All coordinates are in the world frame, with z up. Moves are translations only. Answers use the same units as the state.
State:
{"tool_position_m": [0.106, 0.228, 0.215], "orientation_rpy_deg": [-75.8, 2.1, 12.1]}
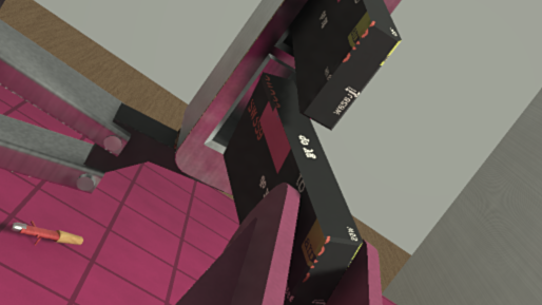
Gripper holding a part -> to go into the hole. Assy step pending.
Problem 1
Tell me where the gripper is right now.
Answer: [0.106, 0.228, 0.215]
